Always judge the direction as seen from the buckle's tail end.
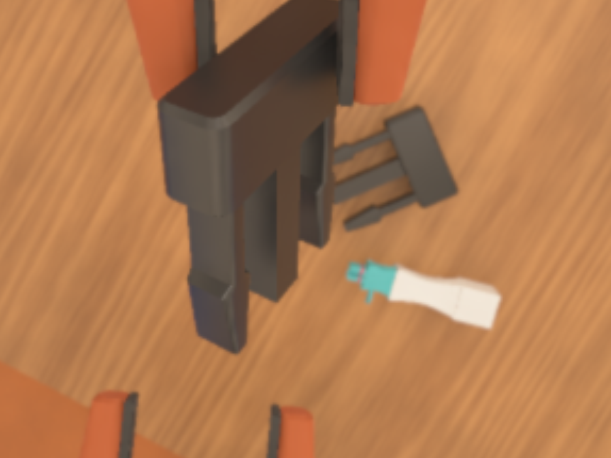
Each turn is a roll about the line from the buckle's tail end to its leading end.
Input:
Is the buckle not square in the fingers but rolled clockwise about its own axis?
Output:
Yes
